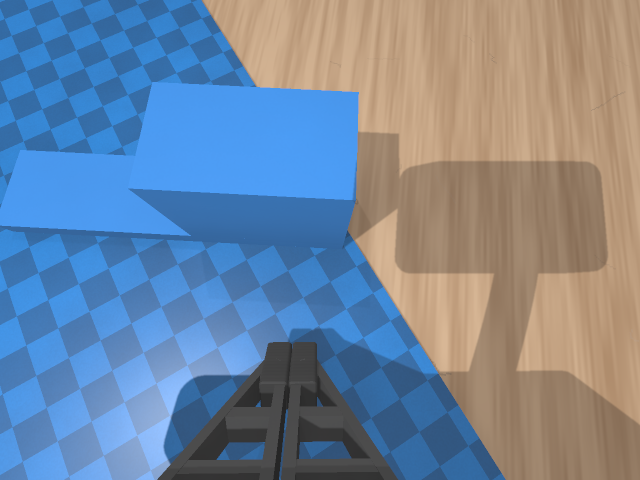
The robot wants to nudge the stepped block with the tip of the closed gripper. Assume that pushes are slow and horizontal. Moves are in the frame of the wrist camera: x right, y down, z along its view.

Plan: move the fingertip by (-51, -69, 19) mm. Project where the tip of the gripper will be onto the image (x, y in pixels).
(182, 184)

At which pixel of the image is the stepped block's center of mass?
(233, 183)

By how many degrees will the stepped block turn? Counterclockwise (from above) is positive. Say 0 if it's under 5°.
-26

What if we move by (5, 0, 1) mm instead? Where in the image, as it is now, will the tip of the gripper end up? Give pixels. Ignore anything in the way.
(305, 353)

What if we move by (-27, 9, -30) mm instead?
(194, 419)

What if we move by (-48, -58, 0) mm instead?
(170, 206)
